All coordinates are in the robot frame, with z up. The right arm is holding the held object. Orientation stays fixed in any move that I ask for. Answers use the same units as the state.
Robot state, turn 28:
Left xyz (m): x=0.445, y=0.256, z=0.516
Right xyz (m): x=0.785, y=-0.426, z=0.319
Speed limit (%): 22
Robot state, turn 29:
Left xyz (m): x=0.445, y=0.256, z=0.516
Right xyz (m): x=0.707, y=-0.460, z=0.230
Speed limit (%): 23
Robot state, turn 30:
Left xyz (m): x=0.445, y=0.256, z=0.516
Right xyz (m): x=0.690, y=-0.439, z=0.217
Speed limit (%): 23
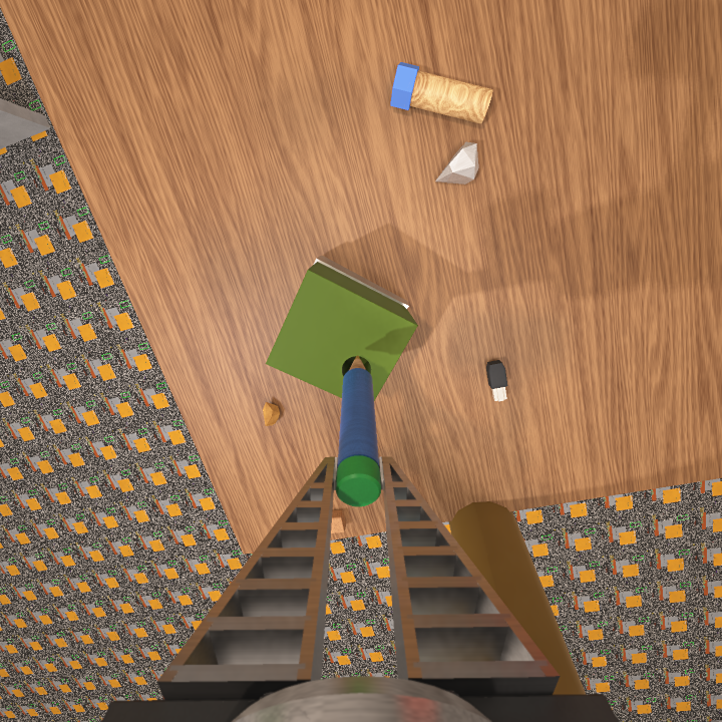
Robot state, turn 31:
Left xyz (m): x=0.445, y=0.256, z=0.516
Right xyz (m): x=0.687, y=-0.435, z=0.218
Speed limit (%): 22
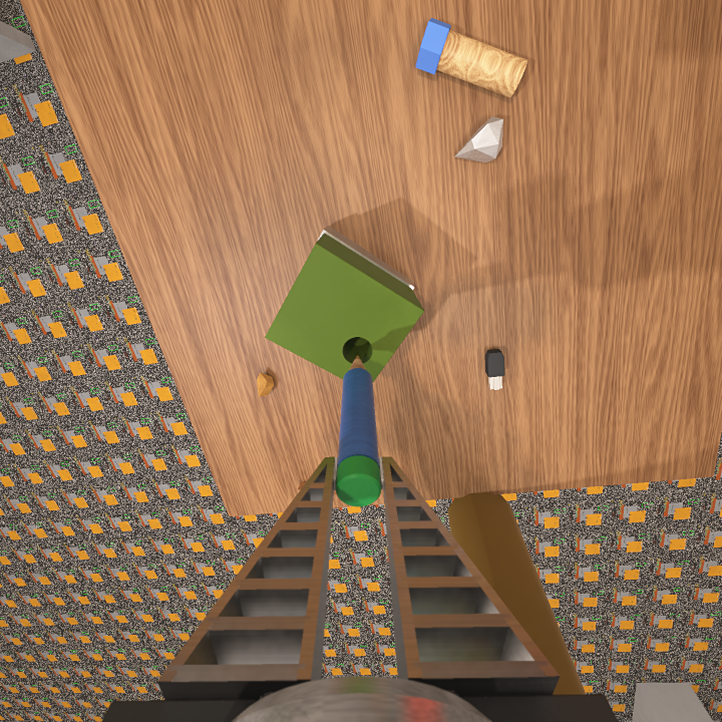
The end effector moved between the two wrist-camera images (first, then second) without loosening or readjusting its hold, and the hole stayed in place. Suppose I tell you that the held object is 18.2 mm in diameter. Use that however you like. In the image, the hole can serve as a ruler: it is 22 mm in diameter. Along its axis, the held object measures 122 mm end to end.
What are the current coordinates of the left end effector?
x=0.445, y=0.256, z=0.516
